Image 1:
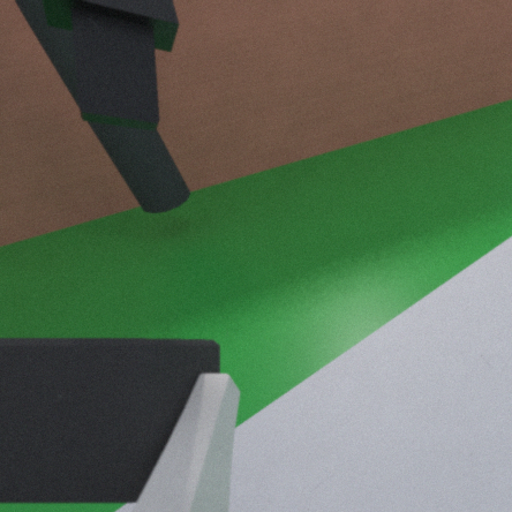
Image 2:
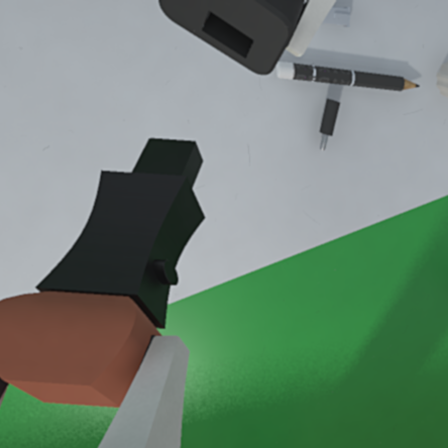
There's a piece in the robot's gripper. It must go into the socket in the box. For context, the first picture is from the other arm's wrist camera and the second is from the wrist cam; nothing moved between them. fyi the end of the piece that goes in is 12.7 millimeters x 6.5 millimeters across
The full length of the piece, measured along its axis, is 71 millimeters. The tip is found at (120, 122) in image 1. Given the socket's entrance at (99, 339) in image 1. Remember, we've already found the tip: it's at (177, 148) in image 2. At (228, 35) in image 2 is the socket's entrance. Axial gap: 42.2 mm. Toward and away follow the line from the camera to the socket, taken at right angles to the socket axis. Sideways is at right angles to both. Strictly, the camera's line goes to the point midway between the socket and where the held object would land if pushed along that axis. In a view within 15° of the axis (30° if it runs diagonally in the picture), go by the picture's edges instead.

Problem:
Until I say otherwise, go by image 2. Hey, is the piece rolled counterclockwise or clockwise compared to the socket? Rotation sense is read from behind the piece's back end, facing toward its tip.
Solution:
Counterclockwise
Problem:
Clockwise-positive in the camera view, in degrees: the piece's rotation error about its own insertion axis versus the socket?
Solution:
-34°
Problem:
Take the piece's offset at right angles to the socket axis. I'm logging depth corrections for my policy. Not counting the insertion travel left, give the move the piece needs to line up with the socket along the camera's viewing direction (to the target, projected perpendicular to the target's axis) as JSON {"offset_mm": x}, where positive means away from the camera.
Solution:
{"offset_mm": -6.0}
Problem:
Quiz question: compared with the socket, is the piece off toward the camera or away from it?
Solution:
Away from it
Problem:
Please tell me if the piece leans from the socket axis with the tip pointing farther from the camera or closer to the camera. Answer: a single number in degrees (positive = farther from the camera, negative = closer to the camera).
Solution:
7
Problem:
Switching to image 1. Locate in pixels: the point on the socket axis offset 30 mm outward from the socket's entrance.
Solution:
(99, 174)
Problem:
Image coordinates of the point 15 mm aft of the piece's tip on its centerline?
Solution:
(114, 39)
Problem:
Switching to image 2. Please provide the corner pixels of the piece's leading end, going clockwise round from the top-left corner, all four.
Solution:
(150, 137), (195, 140), (202, 159), (159, 156)
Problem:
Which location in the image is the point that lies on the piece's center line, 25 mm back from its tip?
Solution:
(146, 216)
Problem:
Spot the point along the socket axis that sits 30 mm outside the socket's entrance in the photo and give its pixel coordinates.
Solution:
(196, 104)
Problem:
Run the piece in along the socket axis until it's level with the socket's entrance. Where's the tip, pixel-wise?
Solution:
(222, 49)
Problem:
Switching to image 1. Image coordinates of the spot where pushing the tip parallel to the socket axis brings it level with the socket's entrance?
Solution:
(120, 339)
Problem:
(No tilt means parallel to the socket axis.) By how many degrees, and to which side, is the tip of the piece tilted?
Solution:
4° to the right
